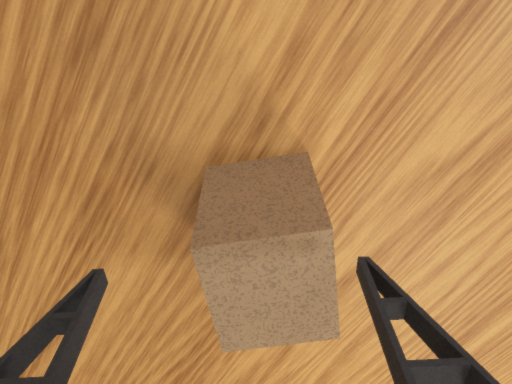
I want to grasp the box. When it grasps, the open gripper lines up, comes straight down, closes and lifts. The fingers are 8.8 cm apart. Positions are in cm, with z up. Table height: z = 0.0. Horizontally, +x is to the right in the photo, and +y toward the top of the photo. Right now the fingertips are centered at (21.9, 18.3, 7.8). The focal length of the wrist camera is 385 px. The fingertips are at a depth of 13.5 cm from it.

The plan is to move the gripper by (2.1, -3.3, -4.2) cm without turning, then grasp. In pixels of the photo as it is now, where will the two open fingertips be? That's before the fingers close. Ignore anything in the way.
(189, 264) and (368, 255)

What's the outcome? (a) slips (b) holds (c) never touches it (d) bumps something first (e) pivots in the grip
b

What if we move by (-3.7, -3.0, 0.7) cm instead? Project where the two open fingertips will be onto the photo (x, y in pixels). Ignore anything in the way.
(15, 351) and (252, 340)
